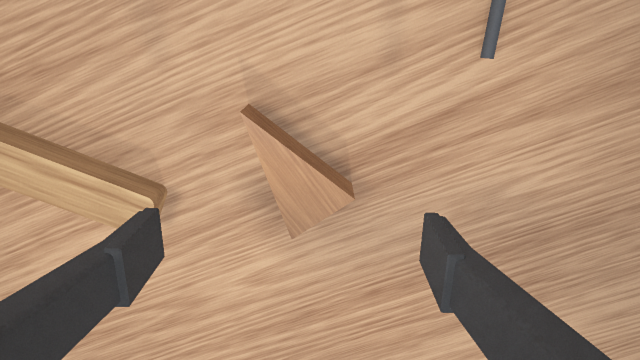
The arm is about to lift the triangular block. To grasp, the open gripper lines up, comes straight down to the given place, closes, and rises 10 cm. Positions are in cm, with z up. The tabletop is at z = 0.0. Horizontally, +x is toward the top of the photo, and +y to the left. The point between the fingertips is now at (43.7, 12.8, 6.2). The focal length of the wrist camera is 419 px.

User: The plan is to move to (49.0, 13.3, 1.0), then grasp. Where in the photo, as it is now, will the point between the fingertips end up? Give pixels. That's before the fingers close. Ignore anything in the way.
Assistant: (287, 72)

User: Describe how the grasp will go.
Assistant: The fingers miss it, and close on air.

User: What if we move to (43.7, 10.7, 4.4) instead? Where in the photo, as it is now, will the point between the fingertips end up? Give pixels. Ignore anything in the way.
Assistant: (346, 214)

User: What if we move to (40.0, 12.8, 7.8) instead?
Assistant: (291, 348)

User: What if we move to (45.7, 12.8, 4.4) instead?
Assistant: (294, 168)
